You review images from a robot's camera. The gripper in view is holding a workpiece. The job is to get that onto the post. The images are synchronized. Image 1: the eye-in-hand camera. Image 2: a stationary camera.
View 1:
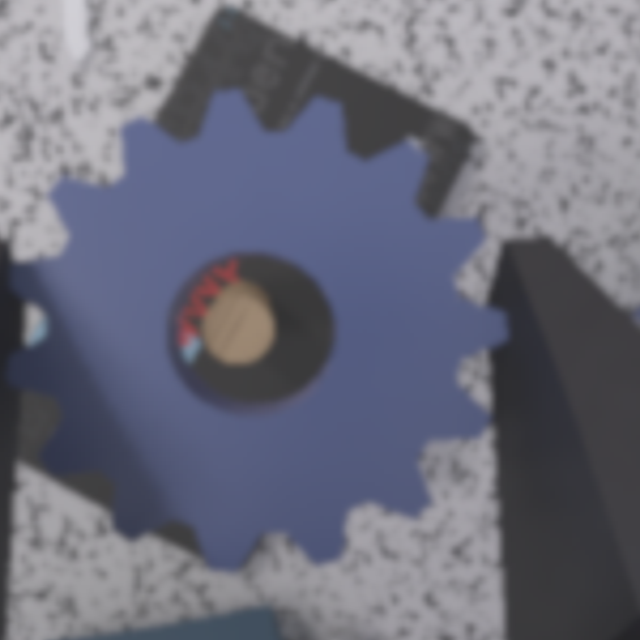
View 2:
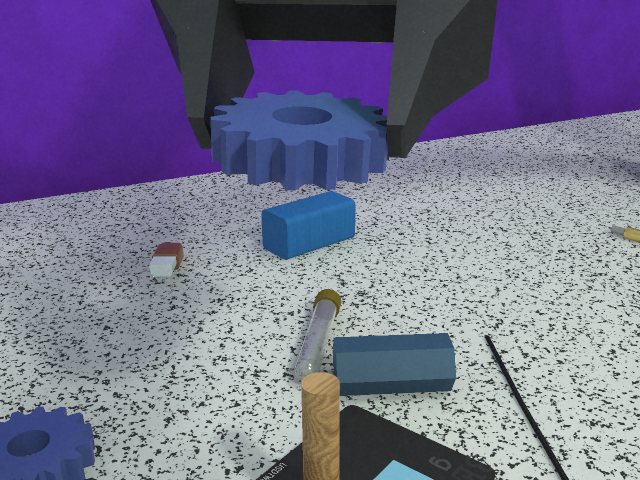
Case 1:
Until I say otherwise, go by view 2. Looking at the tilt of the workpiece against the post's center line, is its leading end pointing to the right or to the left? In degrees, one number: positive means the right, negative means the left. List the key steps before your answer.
Leading end at (300, 156)
10 mm back along its center line: (301, 123)
If it were straight, that would be at (300, 122)
The difference has a component of 1.5 px to the right
At about 3.48 px/mm, that's 1.5 / 3.48 = 0.4 mm
Its rear end leans asin(0.4 / 10) = 2° that way, so its leading end points to the left
Answer: -2
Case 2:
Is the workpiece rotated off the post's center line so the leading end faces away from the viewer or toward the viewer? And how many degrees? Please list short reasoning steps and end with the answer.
If it were straight, the workpiece would be seen about 74° from end-on
It's seen about 70° from end-on
Its rear end leans 74 - 70 = 4° toward the viewer, so its leading end points away from the viewer
Answer: 4 deg away
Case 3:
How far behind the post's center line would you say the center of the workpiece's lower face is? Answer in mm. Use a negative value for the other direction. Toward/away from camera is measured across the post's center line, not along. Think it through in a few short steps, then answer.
Leading end at (300, 156), post at (320, 383)
Gap along the axis ≈ 84.1 mm
Pushed straight on, it lands at (305, 394)
Its miss has a component of 11.4 px toward the viewer
Scale that way ≈ 1.69 px/mm
Offset = 11.4 / 1.69 = 6.7 mm
Answer: -6.7
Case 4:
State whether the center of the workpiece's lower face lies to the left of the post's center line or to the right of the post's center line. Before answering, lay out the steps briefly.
Leading end at (300, 156), post at (320, 383)
Gap along the axis ≈ 84.1 mm
Pushed straight on, it lands at (305, 394)
Its miss has a component of 15.0 px to the left
Scale that way ≈ 2.9 px/mm
Offset = 15.0 / 2.9 = 5.2 mm
Answer: left
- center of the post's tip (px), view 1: (237, 329)
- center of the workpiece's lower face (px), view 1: (257, 330)
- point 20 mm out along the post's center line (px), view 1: (235, 339)
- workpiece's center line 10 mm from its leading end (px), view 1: (252, 333)
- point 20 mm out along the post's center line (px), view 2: (320, 333)
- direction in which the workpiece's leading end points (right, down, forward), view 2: [-0.04, 0.89, 0.46]
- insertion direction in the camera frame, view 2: [0.01, 0.92, 0.40]
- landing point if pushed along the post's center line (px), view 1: (257, 291)
